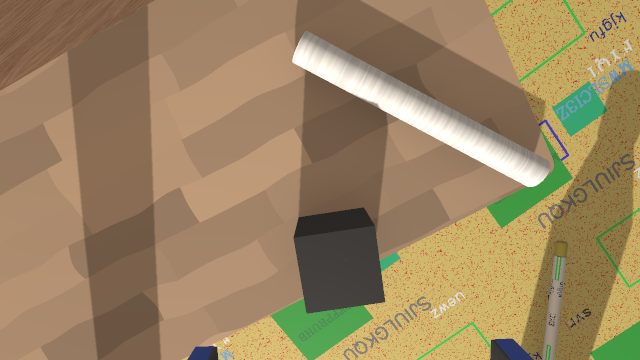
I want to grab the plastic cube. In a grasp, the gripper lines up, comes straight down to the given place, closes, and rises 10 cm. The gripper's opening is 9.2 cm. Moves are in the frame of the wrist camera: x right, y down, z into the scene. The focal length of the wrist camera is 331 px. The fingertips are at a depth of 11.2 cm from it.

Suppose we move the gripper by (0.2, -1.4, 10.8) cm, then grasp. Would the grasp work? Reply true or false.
false

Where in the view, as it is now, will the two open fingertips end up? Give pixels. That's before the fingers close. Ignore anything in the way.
(271, 250) and (409, 246)

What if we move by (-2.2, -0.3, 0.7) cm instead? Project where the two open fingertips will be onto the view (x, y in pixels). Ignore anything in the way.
(162, 343) and (419, 337)

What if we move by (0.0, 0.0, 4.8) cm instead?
(249, 306) and (439, 301)
